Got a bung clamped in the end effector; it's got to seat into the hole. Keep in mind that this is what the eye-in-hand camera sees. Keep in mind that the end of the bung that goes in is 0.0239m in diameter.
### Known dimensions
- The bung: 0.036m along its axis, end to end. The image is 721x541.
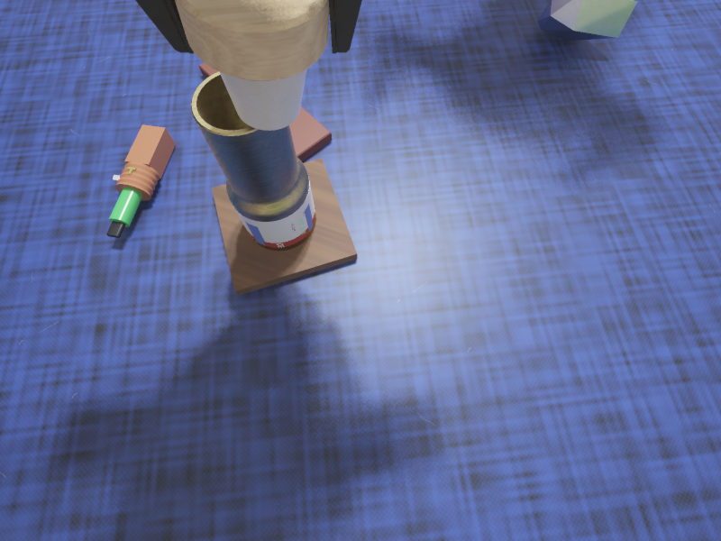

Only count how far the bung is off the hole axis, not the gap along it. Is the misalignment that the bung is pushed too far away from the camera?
No
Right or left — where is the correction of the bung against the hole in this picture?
Left
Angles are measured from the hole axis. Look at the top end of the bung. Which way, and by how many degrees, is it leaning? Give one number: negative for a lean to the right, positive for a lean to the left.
-7°
